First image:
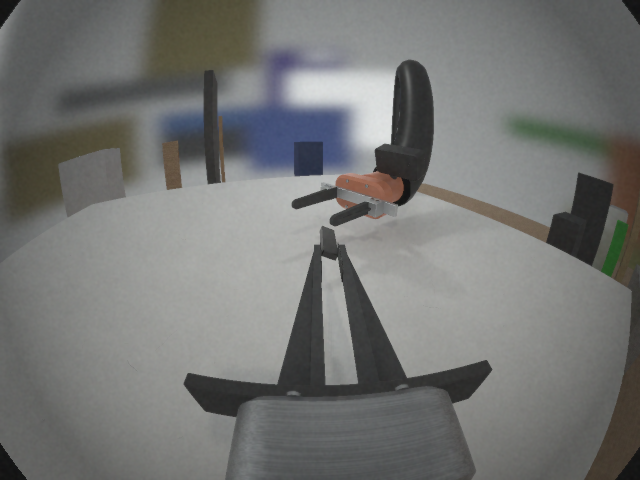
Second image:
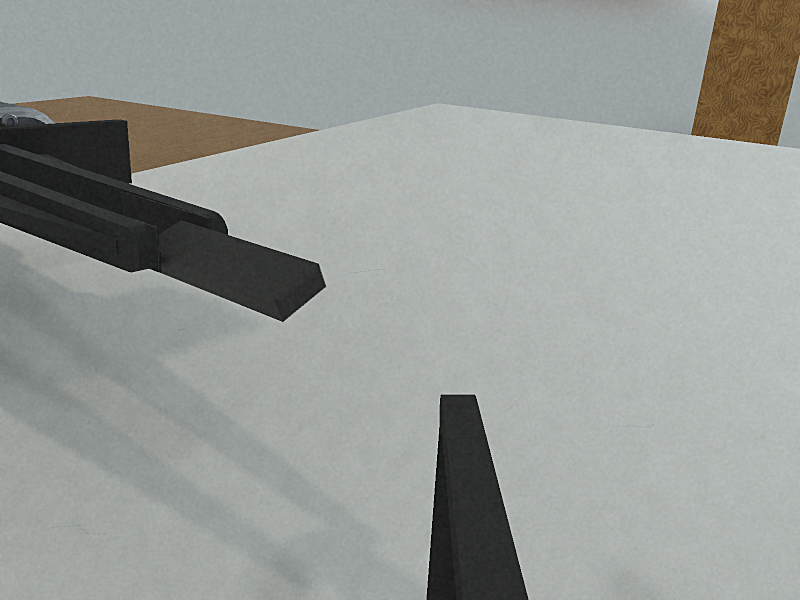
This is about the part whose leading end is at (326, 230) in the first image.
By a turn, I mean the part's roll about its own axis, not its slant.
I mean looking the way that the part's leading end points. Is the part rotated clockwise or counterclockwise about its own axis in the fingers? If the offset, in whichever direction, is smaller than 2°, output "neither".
clockwise
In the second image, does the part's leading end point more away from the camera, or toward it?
toward
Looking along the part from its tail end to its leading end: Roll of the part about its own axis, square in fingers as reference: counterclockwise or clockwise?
clockwise
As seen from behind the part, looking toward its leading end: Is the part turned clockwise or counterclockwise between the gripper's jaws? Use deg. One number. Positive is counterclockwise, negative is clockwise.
-22.1
